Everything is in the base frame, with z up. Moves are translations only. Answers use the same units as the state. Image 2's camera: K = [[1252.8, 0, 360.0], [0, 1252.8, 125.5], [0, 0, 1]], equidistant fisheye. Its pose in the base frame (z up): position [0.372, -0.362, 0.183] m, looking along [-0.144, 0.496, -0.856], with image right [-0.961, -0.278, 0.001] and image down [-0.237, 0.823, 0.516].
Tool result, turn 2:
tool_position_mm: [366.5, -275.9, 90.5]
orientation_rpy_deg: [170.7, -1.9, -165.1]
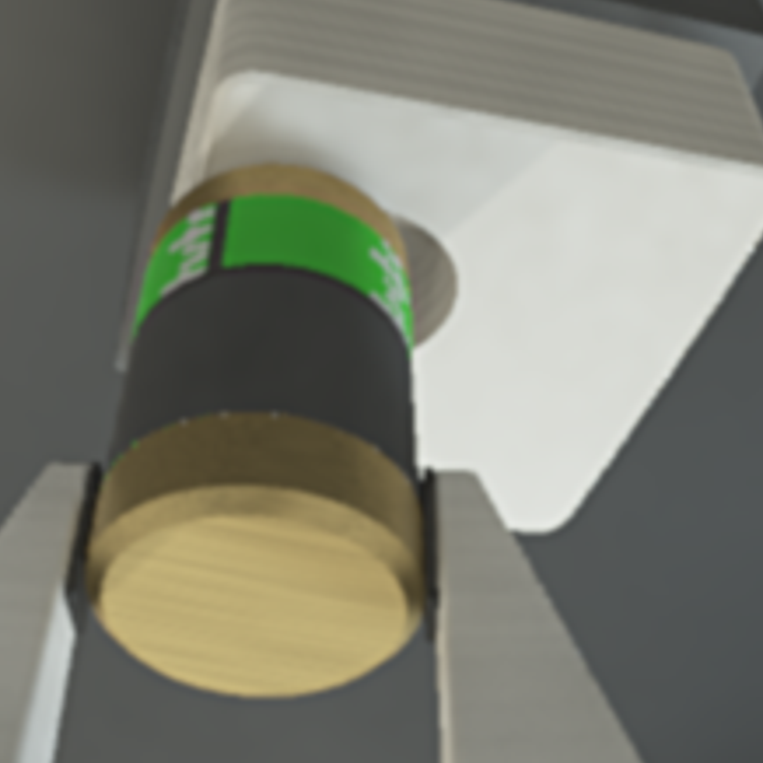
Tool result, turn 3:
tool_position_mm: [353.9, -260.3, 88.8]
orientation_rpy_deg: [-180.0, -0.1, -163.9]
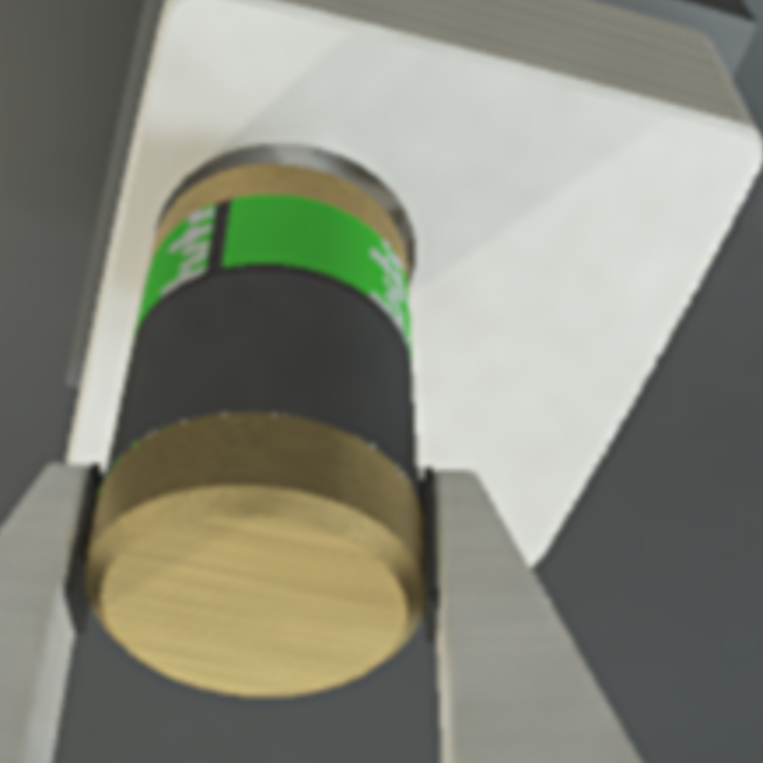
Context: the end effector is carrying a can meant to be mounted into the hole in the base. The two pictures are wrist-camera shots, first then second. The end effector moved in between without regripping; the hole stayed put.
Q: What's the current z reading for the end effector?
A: 88.8 mm
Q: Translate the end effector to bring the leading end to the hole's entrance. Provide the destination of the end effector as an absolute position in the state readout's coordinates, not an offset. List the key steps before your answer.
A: Now at [353.9, -260.3, 88.8]
Move by [-0.7, -0.2, -1.8]
x: 353.9 - 0.7 = 353.2
y: -260.3 - 0.2 = -260.5
z: 88.8 - 1.8 = 87.0
Answer: [353.2, -260.5, 87.0]
